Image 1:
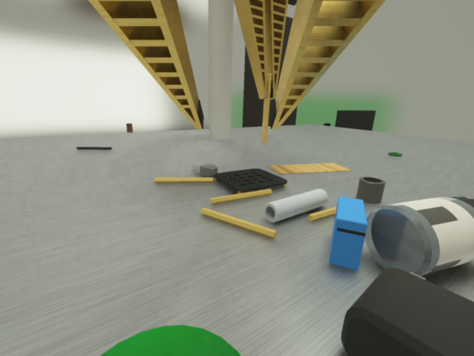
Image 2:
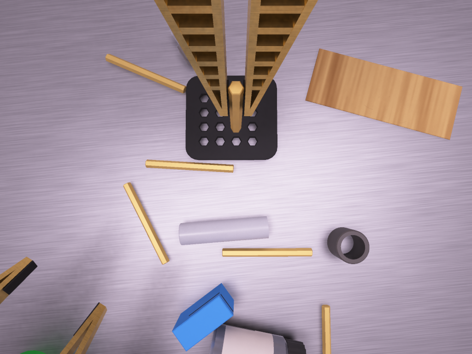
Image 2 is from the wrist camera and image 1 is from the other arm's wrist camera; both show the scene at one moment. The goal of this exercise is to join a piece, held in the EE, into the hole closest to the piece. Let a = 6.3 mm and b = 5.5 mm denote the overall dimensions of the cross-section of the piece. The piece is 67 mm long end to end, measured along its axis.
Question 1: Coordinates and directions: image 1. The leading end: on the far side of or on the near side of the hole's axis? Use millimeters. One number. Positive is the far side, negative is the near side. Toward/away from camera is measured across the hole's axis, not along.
-0.1
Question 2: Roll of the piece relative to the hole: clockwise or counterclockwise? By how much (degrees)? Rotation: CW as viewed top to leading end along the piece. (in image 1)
Hard to tell from this view: somewhere between 7 degrees clockwise and 21 degrees counterclockwise. I'd look again from closer, or from another side.
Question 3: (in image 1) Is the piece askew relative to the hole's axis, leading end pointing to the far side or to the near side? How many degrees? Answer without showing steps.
0 degrees
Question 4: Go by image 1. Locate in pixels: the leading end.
(264, 142)
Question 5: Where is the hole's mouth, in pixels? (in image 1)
(261, 181)
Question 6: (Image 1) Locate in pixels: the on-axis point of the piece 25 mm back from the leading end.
(265, 118)
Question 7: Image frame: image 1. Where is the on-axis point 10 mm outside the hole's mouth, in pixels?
(261, 173)
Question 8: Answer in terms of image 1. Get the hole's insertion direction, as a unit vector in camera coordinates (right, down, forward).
[-0.03, 0.95, 0.30]
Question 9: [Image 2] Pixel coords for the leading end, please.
(236, 128)
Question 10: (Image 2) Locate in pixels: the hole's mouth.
(236, 141)
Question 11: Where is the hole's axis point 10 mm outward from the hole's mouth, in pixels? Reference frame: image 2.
(236, 138)
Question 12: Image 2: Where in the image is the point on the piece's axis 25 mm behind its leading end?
(236, 117)
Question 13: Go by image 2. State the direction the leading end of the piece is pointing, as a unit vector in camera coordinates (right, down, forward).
[0.00, 0.07, 1.00]
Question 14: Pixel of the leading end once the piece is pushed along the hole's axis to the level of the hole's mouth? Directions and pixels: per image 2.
(236, 141)
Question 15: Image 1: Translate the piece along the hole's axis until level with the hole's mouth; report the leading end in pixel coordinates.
(261, 181)
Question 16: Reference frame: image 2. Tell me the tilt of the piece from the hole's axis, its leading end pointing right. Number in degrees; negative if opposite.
0
